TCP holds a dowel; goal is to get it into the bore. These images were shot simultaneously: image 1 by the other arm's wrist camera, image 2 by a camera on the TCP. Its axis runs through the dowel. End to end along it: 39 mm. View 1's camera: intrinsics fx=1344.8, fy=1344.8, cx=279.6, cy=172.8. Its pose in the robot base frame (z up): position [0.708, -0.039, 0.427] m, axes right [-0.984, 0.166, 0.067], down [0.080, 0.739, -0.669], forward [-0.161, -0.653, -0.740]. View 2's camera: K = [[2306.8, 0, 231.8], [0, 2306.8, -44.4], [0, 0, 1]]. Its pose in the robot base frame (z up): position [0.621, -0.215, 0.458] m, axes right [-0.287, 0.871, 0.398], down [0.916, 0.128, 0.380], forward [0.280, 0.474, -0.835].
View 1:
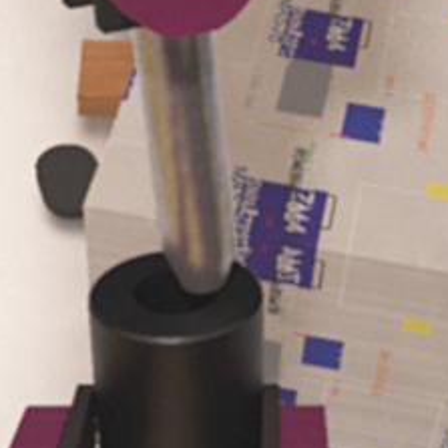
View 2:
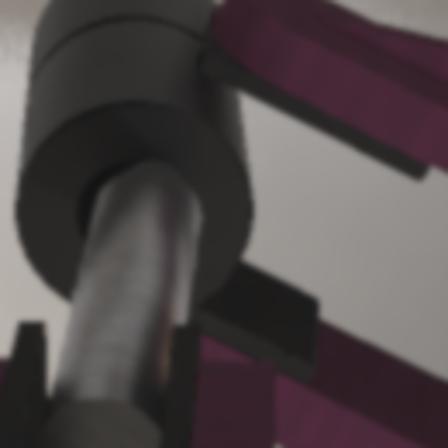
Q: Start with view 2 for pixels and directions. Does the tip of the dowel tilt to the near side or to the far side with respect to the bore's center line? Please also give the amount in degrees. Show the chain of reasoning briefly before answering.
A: If it were straight, the dowel would be seen about 23° from end-on
It's seen about 27° from end-on
Its back end leans 27 - 23 = 4° to the far side, so its tip points to the near side
Answer: Near side, 4°
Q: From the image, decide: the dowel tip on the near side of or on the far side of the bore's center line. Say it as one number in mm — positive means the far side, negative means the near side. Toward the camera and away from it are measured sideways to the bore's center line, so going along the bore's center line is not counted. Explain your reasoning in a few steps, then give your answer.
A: View 2: tip at [153, 188], bore at [134, 214]
View 1: tip at [204, 282], bore at [175, 291]
Let g be the gap along the axis, d the offset away from view 2's camera, and s the offset to the right in view 2
s ≈ 1.6 mm
In view 2 it looks -2.1 mm out along the axis: 0.41 g + 0.91 d - 0.01 s = -2.1
In view 1 it looks 0.8 mm out along the axis: 0.85 g - 0.2 d - 0.48 s = 0.8
Solving: g = 1.2 mm, d = -2.8 mm
Answer: -2.8
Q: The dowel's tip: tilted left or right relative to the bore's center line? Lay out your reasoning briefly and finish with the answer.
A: Tip at [153, 188]
30 mm back along its center line: [115, 381]
If it were straight, that would be at [159, 362]
The difference has a component of 44.4 px left
At about 14.52 px/mm, that's 44.4 / 14.52 = 3.1 mm
Its back end leans asin(3.1 / 30) = 6° that way, so its tip points right
Answer: Right
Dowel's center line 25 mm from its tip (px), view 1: [177, 70]
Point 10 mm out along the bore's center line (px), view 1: [172, 212]
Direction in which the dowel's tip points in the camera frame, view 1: [0.09, 0.92, 0.38]
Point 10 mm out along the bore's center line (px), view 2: [135, 267]
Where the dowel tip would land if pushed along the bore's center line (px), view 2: [153, 182]
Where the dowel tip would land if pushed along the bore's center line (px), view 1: [204, 291]
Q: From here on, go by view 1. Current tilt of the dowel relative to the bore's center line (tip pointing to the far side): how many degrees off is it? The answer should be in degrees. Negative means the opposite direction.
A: -4
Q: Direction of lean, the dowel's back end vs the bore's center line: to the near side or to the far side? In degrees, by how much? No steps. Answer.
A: Far side, 4°
